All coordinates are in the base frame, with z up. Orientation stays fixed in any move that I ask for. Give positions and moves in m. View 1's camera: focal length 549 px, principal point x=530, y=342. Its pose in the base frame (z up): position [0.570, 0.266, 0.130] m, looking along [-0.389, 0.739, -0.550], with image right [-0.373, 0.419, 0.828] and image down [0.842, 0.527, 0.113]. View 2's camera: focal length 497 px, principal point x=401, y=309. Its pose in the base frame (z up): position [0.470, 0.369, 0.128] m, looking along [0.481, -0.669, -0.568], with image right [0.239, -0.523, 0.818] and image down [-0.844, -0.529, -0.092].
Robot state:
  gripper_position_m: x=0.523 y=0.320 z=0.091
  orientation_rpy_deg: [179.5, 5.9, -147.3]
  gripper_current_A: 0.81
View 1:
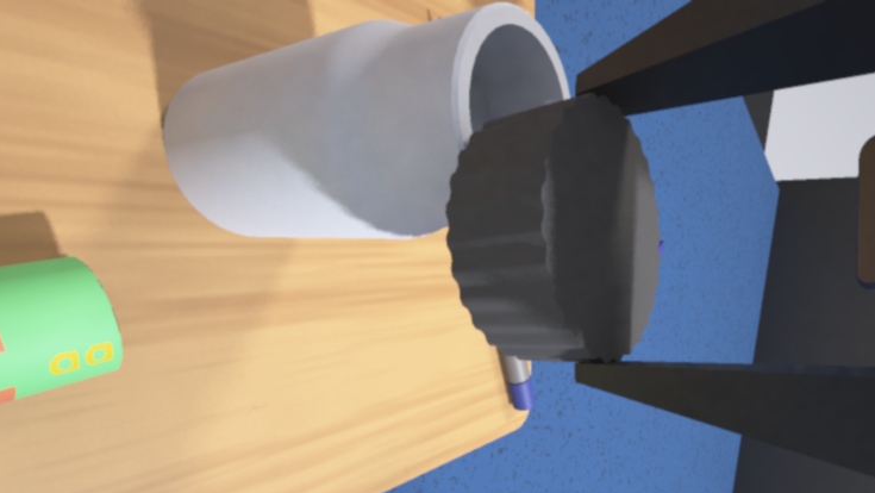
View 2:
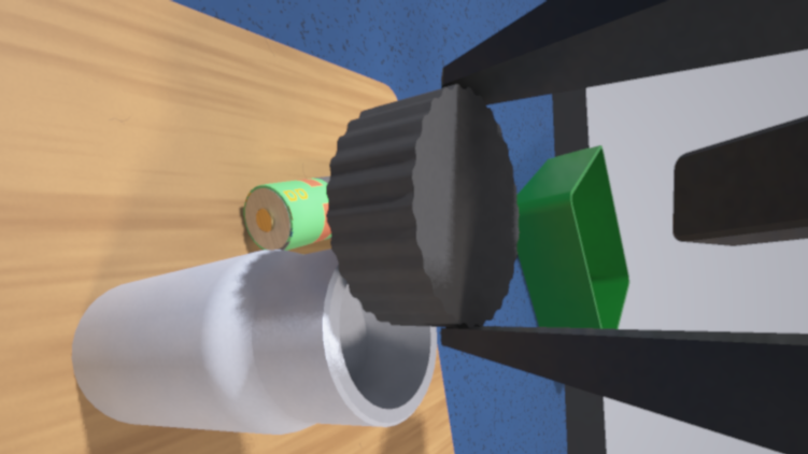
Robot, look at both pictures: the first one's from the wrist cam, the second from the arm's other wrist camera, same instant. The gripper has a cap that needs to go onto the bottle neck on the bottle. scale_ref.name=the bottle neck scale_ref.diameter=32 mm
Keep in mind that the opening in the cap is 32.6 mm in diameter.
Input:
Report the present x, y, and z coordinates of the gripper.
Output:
x=0.523 y=0.320 z=0.091
